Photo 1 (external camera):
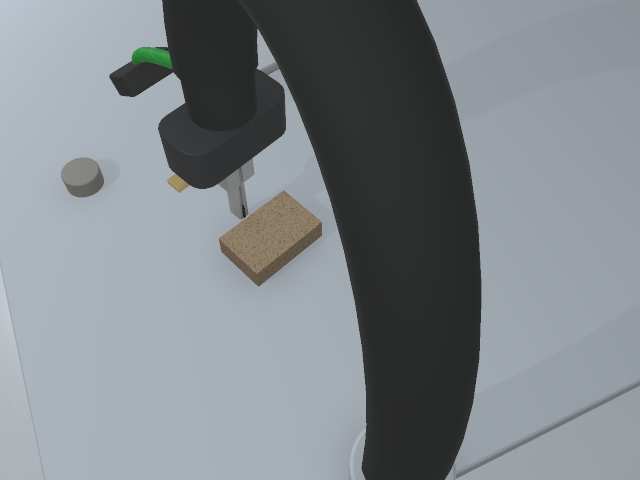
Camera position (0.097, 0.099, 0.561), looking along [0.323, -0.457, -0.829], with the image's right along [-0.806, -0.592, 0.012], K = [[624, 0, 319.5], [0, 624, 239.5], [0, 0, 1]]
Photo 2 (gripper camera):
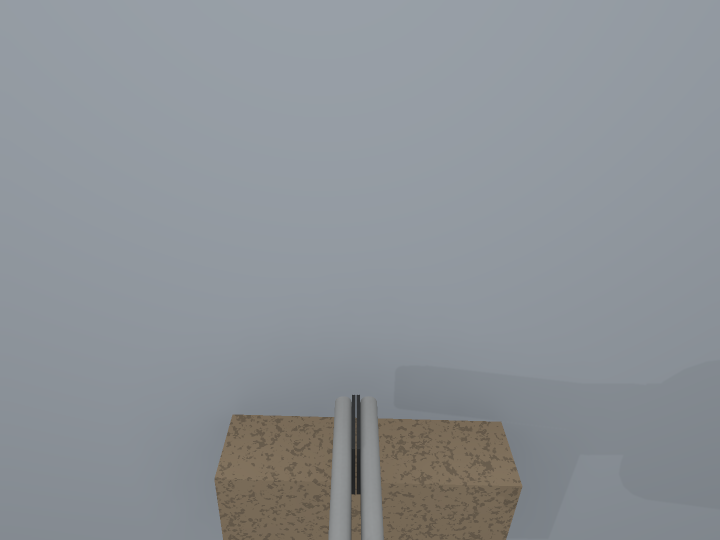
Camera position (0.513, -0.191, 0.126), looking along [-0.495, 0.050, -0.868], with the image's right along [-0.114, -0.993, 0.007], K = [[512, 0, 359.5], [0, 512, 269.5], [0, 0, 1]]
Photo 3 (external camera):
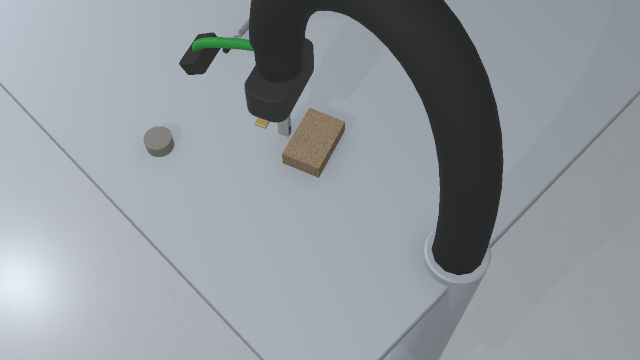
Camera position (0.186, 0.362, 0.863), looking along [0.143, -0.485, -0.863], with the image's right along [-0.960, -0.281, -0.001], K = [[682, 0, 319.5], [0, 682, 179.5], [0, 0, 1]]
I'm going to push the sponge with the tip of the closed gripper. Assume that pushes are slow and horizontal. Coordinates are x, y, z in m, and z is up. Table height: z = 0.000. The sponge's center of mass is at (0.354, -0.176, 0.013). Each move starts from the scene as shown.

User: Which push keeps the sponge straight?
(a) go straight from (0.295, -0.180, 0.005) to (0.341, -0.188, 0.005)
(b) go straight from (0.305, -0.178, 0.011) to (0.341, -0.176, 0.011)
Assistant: (b)

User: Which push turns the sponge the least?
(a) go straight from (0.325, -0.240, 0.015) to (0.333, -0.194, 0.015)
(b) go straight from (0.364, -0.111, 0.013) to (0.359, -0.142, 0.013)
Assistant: (b)

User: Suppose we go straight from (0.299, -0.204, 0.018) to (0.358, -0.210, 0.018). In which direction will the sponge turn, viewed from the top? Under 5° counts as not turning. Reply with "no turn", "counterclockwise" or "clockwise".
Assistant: counterclockwise
